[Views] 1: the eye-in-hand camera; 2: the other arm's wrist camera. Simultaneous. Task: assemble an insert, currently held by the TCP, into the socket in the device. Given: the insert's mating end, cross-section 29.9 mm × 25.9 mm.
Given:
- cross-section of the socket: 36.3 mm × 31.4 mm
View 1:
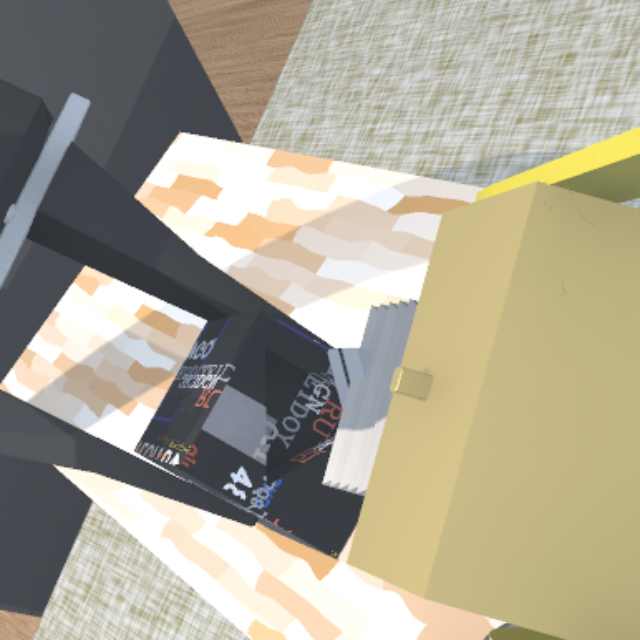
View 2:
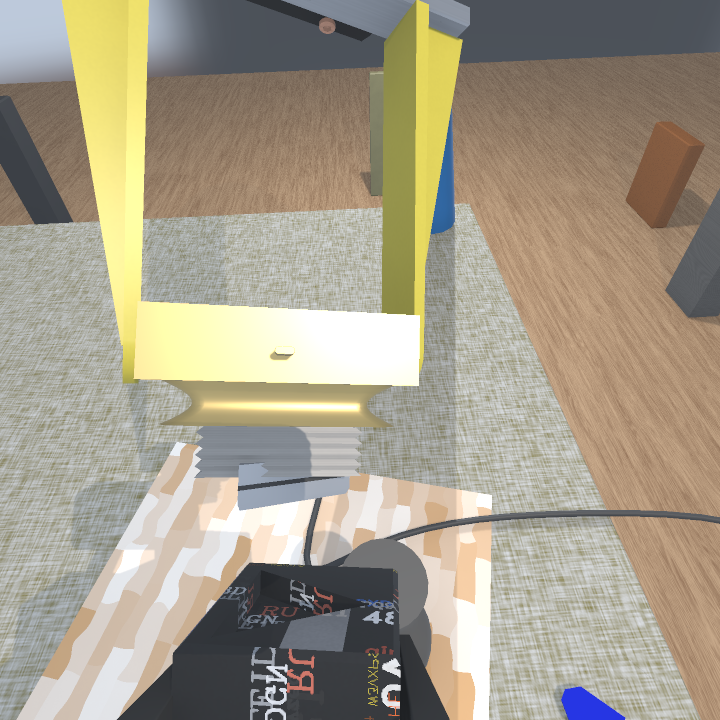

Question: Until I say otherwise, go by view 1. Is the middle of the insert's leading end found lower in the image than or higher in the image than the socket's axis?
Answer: higher
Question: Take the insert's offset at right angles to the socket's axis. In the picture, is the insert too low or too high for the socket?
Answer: It's too high in the picture.
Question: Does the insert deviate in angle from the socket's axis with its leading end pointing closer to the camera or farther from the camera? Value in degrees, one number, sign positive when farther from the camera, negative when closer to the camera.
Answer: +1
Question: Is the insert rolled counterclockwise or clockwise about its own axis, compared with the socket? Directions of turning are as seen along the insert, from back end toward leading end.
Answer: counterclockwise
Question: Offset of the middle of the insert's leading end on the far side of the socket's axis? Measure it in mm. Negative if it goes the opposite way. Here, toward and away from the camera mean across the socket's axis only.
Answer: -0.2
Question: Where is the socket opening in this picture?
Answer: (308, 411)
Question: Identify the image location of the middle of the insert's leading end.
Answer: (384, 410)
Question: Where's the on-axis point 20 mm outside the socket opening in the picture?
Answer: (366, 417)
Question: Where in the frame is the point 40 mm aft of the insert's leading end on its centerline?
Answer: (597, 425)
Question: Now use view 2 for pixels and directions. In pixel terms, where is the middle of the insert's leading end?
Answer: (278, 494)
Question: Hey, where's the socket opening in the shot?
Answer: (282, 600)
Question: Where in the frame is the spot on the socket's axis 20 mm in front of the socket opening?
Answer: (284, 515)
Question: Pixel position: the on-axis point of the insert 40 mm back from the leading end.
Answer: (284, 330)
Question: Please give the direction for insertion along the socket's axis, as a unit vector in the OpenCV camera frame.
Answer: [-0.02, 1.00, -0.07]
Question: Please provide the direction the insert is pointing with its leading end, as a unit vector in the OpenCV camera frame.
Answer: [-0.02, 1.00, -0.06]
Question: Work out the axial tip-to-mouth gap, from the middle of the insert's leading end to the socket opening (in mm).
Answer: 25.1 mm
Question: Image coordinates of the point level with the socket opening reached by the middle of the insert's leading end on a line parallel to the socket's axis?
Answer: (275, 601)
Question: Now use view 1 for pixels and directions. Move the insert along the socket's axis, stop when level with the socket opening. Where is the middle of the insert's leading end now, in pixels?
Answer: (308, 405)
